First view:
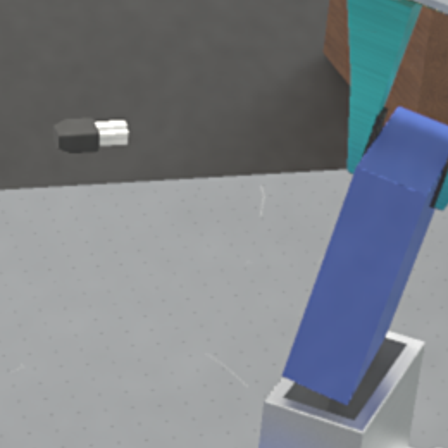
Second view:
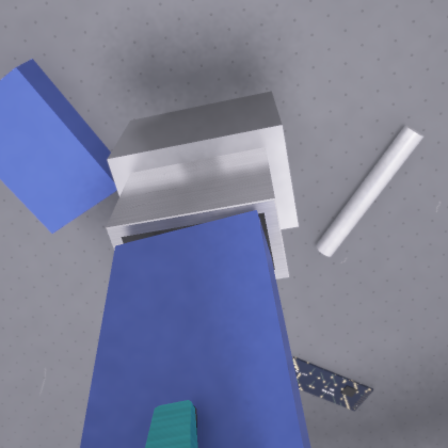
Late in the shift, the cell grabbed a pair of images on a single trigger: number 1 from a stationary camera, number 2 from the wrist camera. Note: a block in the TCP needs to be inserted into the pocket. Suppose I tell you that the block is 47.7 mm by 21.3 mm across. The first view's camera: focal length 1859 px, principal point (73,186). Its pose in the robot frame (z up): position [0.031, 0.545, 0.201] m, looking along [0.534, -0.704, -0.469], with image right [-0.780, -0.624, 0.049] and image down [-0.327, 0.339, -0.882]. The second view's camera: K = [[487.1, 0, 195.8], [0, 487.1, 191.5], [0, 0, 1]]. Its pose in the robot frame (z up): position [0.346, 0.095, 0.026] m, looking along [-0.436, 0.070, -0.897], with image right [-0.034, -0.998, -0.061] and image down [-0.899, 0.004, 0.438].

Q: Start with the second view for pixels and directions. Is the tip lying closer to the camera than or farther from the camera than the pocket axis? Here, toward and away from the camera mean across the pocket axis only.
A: Closer
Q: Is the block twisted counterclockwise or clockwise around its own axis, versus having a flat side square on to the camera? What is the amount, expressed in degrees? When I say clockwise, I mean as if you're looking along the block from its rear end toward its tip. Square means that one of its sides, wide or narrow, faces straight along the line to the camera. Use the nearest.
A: Counterclockwise, 17°
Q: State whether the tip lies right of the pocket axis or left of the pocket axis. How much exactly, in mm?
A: Left, 1.5 mm
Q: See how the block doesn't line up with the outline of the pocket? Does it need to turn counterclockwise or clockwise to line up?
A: clockwise
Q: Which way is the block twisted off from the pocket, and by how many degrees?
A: Counterclockwise, 4°
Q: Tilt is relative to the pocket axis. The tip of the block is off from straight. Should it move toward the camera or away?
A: away
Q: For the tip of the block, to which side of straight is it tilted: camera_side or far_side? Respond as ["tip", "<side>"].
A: ["tip", "camera_side"]
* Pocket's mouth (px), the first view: (346,370)
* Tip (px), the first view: (336,354)
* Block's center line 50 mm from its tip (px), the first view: (385,220)
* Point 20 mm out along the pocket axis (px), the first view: (354,315)
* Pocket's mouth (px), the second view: (198,253)
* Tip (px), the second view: (194,251)
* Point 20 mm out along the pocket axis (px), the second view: (194,289)
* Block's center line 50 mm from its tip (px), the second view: (197,387)
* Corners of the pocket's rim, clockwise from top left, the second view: (121,237), (264,212), (275,269), (139,290)
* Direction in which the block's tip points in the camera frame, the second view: [-0.02, -0.58, 0.81]
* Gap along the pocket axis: 4.6 mm
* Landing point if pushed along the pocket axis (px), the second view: (195,243)
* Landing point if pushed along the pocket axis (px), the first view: (334,366)
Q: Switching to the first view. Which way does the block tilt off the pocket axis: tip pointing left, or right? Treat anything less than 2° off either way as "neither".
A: Left
